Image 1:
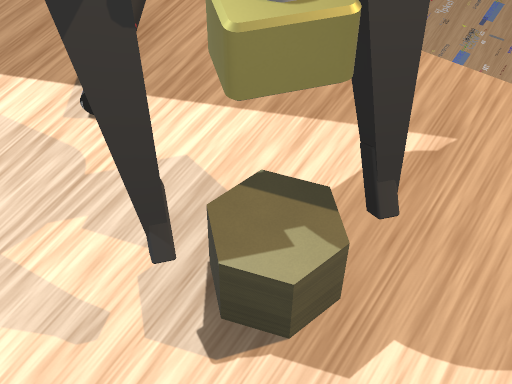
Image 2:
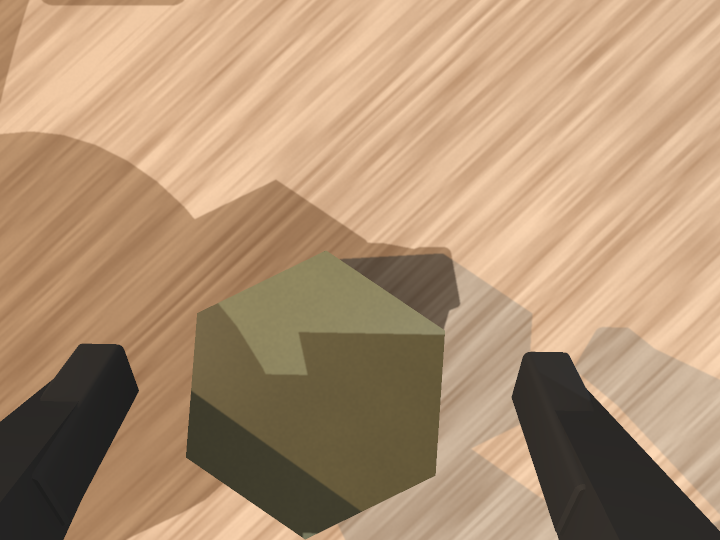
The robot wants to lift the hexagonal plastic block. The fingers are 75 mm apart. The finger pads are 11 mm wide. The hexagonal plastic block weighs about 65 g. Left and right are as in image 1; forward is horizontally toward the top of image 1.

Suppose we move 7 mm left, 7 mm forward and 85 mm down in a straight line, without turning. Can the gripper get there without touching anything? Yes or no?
No
